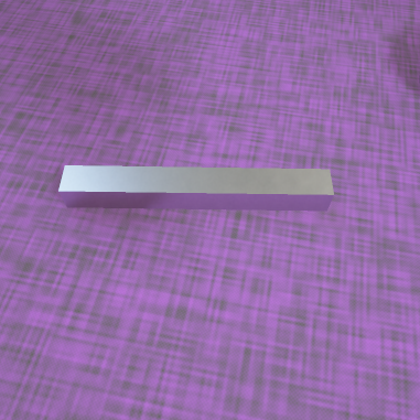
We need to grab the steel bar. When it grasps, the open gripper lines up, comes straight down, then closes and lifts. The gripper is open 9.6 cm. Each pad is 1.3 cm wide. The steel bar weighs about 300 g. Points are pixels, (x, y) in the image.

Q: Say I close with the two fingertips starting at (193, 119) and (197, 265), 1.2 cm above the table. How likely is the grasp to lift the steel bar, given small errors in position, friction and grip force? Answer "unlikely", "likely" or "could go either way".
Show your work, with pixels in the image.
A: Way in: clear.
The fingers overlap it by 0.3 cm from their tips.
Width at the pads: 1.7 cm
Once gripped, the pads press on it head-on.
Weight: about 300 g
Center of mass: (197, 188), 0.1 cm horizontally from the middle of where it's gripped
The pads can hold that.
Answer: likely
